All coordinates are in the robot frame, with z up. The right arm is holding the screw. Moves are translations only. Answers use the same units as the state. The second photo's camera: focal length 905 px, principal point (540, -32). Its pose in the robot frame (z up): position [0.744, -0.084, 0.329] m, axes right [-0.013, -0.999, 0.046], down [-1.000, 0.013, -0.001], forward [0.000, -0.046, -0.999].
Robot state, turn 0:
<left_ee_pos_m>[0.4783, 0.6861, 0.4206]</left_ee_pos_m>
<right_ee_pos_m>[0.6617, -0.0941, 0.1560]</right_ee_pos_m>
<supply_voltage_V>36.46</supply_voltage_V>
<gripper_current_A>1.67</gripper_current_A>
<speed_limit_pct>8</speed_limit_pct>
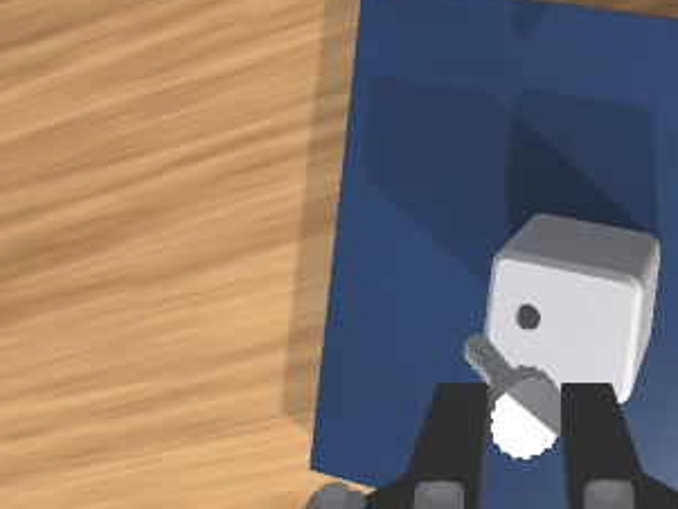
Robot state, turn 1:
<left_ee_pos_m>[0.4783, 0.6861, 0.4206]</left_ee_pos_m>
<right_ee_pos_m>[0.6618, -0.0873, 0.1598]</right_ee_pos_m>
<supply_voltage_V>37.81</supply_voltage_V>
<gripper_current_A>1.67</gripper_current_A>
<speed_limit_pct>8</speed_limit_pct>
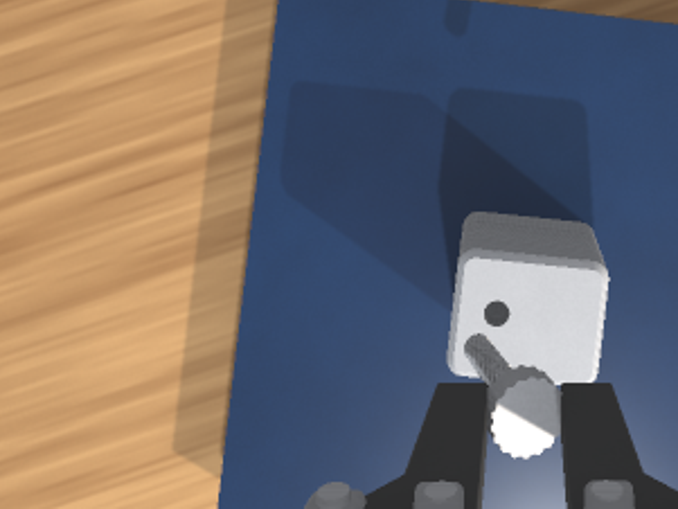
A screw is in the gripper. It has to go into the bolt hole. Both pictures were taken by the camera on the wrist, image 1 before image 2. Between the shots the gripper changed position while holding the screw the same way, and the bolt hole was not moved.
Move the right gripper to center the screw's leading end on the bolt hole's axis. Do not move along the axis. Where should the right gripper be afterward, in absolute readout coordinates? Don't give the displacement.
[0.6589, -0.0915, 0.1598]
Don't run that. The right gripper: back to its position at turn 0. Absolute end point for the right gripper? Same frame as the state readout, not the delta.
[0.6617, -0.0941, 0.1560]
